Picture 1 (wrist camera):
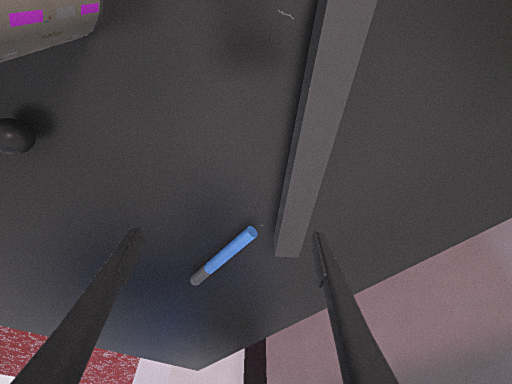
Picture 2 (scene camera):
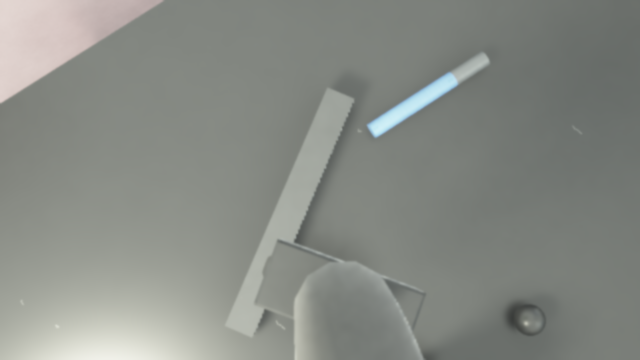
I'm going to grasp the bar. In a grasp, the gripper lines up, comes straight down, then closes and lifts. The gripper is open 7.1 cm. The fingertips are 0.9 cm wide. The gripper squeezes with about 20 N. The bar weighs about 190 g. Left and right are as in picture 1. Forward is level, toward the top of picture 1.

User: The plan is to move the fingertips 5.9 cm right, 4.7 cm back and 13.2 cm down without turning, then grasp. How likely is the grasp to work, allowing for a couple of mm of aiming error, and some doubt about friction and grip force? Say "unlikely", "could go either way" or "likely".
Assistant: likely

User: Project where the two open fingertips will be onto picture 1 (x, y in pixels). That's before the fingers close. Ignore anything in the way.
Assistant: (268, 159) and (343, 161)

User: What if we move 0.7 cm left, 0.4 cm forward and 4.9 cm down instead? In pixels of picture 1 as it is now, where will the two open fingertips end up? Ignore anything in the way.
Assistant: (158, 162) and (285, 165)

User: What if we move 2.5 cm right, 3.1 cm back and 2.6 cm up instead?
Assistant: (203, 330) and (371, 333)
